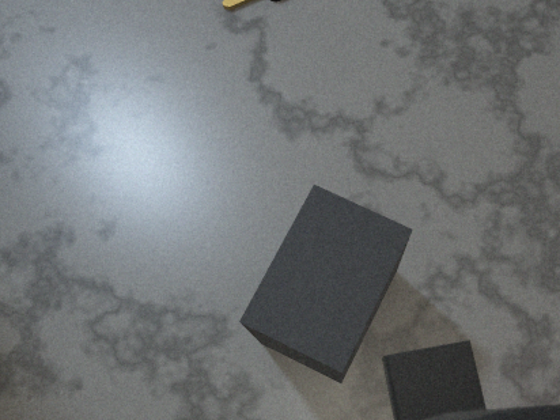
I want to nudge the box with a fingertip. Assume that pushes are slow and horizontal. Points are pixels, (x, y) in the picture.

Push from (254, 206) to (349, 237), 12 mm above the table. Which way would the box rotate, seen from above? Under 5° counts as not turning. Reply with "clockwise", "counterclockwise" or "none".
clockwise

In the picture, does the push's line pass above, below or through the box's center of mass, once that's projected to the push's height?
Above it

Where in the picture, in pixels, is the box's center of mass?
(329, 293)

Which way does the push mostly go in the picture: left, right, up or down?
right
